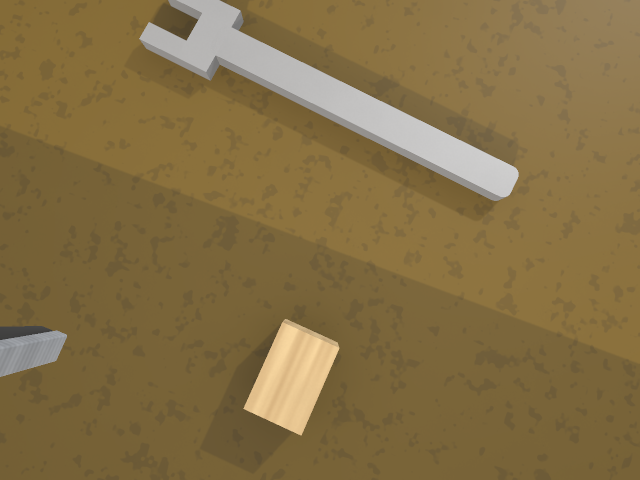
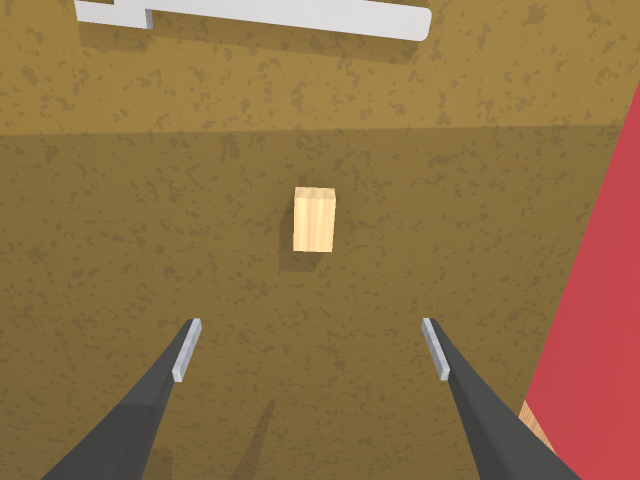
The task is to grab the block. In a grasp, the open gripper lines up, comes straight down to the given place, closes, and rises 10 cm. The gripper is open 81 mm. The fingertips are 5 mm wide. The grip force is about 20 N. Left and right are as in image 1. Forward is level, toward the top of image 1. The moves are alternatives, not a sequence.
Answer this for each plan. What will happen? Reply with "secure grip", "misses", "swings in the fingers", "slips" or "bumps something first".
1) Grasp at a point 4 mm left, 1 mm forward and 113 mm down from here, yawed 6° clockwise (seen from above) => secure grip
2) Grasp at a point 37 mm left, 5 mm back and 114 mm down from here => bumps something first
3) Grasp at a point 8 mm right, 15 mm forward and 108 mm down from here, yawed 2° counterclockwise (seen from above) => misses
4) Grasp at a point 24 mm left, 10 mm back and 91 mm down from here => misses
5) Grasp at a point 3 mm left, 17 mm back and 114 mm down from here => secure grip
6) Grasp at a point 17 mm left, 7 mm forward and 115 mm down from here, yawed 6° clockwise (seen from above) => secure grip
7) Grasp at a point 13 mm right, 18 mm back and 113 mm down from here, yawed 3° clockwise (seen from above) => secure grip
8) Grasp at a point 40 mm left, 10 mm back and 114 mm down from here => bumps something first
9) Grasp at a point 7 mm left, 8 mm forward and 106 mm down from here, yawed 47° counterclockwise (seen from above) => slips
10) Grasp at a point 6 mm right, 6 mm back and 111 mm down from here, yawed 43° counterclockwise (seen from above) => secure grip
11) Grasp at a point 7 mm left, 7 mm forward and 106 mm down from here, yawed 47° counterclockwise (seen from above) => slips
